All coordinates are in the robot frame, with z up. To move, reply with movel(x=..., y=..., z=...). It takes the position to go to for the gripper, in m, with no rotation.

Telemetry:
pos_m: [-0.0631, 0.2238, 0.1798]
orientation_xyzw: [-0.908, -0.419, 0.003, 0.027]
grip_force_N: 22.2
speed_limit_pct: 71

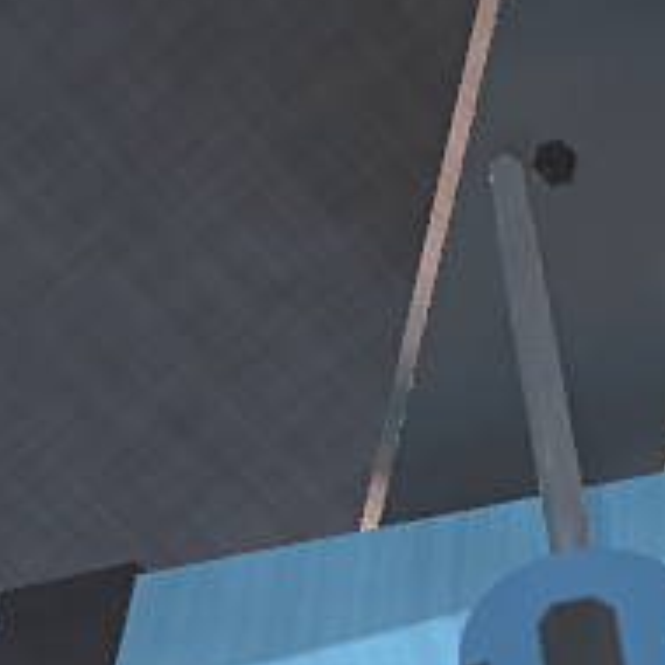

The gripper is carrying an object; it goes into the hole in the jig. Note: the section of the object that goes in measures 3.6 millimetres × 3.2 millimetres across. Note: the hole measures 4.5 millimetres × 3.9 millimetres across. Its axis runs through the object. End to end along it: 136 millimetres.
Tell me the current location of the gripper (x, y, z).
[-0.0631, 0.2238, 0.1798]

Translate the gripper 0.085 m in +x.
movel(x=0.0219, y=0.2238, z=0.1798)
